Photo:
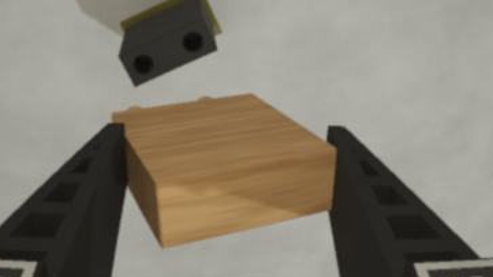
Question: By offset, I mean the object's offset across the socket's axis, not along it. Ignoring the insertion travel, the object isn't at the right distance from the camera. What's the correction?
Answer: Move it farther from the camera.
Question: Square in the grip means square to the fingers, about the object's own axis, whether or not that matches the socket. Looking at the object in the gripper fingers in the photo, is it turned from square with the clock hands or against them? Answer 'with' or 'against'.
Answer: against
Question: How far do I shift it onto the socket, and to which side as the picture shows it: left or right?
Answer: 1.2 mm to the left
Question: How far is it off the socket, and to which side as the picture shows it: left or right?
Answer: 1.2 mm to the right
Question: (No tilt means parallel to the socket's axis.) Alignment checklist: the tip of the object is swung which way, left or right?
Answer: left
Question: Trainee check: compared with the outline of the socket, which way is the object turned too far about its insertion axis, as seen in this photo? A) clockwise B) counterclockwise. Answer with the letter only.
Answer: A
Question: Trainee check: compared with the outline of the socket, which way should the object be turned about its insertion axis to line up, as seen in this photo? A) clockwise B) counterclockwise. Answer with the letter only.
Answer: B
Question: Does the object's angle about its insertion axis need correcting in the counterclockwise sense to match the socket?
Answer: Yes.
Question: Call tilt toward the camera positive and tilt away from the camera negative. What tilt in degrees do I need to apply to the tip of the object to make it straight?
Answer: +8°
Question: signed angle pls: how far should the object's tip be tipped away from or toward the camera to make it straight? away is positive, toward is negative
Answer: -8°
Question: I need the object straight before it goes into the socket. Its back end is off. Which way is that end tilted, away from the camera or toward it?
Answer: Toward the camera.
